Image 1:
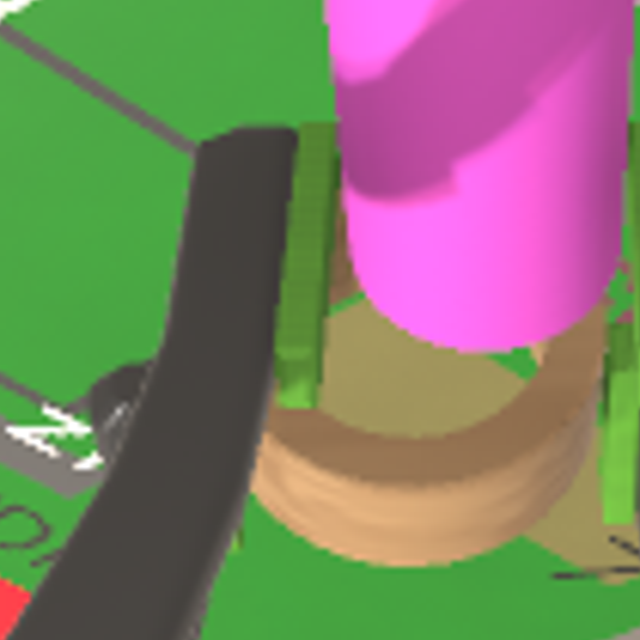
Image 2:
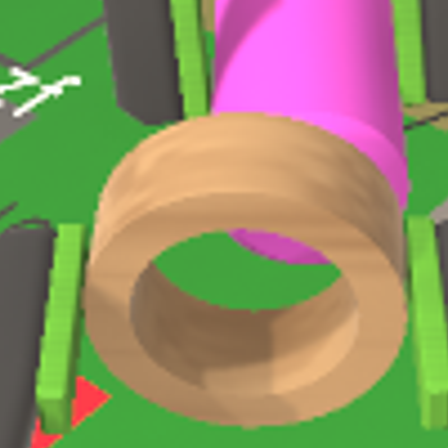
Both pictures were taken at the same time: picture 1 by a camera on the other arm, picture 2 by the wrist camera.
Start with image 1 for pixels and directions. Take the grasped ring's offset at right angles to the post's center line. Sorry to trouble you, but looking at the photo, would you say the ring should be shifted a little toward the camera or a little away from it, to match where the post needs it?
away
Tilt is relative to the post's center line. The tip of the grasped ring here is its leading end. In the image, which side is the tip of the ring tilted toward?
Right
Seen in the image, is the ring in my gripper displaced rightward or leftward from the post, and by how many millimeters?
Leftward, 5 mm
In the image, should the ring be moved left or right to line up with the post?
Right
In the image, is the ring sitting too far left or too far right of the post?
Left
